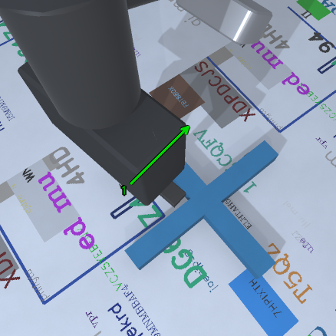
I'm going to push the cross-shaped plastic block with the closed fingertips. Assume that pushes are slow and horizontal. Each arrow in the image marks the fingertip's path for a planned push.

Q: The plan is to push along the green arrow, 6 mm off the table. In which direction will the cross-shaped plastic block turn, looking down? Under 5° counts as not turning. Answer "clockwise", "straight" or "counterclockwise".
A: clockwise
